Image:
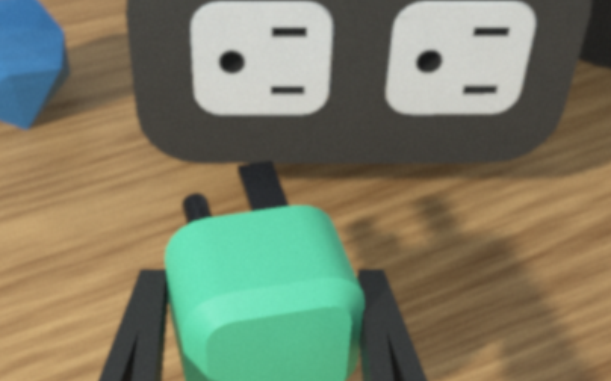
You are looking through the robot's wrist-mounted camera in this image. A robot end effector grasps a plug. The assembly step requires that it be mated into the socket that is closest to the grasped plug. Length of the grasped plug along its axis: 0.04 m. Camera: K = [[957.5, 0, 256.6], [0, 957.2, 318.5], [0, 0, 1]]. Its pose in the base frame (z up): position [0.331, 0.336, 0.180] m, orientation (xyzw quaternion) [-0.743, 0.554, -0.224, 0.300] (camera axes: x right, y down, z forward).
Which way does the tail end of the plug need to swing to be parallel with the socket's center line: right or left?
Left
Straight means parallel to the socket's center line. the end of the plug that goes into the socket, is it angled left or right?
left
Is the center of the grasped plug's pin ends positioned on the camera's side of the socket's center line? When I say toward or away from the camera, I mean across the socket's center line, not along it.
No
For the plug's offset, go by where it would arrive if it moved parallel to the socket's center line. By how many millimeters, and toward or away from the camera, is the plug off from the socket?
9.7 mm away from the camera.
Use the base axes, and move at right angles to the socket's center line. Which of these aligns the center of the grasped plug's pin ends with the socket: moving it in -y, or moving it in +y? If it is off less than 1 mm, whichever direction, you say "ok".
-y
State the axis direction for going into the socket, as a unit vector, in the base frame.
[0.96, 0.29, 0.00]
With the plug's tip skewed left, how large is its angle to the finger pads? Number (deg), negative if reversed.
13
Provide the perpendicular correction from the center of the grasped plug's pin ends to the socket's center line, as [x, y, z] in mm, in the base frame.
[1.9, -6.3, 9.6]
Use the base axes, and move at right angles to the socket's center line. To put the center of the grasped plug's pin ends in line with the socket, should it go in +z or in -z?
+z
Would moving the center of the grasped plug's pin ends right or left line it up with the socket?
Right
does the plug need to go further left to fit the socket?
no
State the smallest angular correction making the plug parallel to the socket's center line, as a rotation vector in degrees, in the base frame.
[0, 1, -12]
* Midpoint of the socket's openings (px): (262, 62)
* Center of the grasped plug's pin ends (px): (226, 197)
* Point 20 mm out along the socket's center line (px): (263, 121)
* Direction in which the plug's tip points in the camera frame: [-0.22, -0.71, 0.67]
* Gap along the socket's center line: 29.6 mm
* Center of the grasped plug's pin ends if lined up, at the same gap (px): (263, 153)
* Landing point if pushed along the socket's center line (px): (228, 104)
